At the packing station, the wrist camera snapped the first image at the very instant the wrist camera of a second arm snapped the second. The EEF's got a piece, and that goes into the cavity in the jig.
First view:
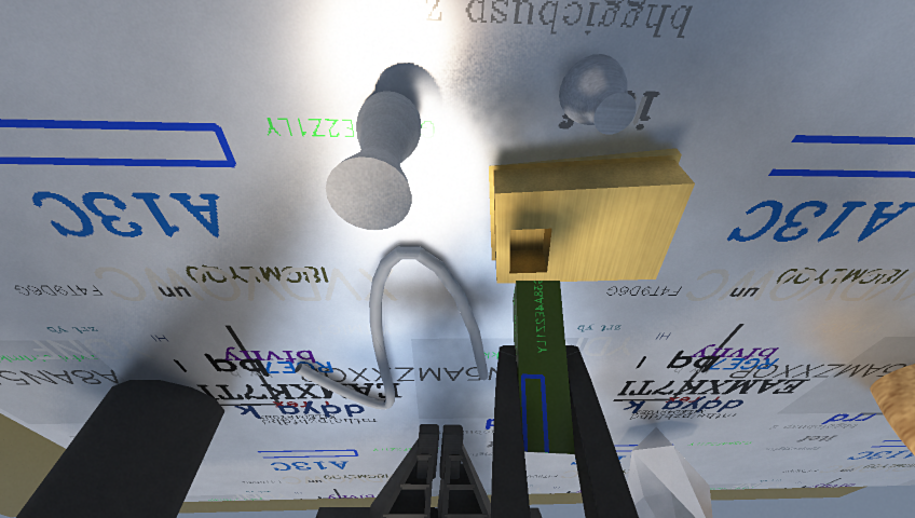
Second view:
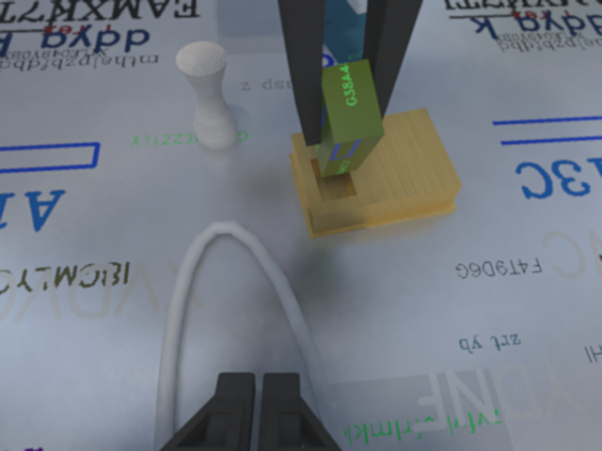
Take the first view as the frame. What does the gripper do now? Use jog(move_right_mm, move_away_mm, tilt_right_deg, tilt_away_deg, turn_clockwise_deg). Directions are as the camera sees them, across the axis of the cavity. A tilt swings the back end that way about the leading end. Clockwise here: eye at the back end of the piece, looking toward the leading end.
jog(0.4, 0.1, 5, -23, -1)

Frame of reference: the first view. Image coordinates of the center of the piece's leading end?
(534, 291)

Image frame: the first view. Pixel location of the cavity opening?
(529, 252)

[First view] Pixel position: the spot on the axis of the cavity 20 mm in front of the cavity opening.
(535, 290)

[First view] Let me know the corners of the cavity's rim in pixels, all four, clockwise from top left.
(510, 230), (552, 228), (547, 272), (509, 273)

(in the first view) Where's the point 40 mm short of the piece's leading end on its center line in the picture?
(541, 418)

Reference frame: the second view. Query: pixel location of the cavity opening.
(333, 176)

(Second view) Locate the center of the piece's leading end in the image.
(333, 147)

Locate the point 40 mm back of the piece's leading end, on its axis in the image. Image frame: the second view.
(347, 111)

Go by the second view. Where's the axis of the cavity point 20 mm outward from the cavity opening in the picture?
(334, 147)

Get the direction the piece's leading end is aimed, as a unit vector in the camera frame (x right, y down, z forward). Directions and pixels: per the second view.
[-0.02, 0.07, 1.00]

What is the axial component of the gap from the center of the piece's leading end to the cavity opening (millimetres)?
20.2 mm

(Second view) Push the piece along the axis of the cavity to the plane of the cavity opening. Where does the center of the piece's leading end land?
(332, 176)

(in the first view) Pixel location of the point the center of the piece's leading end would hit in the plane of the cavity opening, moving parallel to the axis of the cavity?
(528, 252)
